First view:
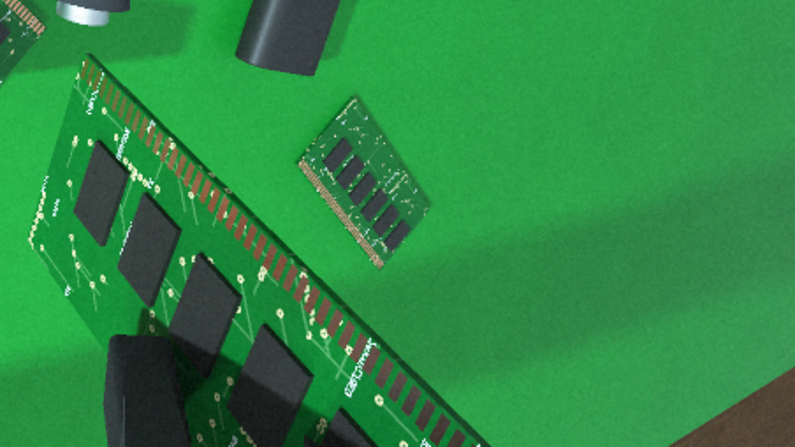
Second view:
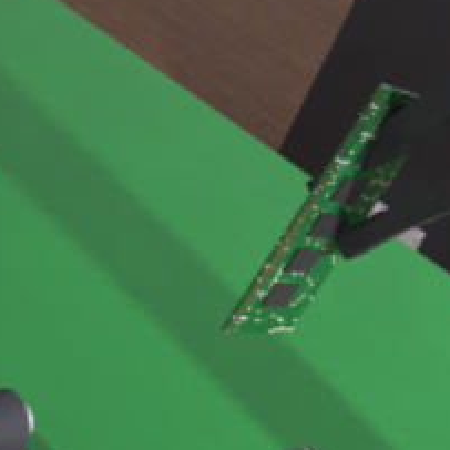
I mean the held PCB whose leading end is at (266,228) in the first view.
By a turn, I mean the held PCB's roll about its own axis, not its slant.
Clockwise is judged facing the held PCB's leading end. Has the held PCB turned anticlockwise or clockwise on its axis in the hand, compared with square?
Anticlockwise

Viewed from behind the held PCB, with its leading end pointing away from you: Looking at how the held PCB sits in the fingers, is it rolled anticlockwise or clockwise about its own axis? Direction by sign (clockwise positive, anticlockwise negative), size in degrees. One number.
+27

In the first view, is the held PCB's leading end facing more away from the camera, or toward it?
Toward

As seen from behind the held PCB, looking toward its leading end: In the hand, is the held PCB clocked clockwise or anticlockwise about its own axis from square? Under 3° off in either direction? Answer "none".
Clockwise
